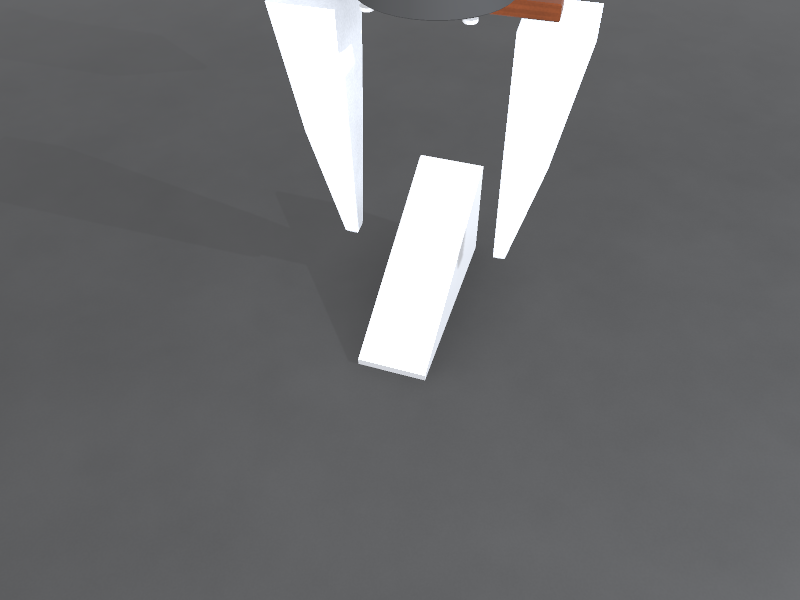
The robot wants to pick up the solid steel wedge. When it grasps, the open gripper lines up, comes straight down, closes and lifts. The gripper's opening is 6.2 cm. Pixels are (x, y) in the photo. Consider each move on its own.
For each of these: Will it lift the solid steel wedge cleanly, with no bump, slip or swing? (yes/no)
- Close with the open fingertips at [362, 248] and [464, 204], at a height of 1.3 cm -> no
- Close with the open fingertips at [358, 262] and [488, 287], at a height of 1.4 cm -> yes
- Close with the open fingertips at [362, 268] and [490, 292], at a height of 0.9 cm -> yes
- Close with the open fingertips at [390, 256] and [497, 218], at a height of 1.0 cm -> no
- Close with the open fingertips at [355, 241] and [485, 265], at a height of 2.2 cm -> yes
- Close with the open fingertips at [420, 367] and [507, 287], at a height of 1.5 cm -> no
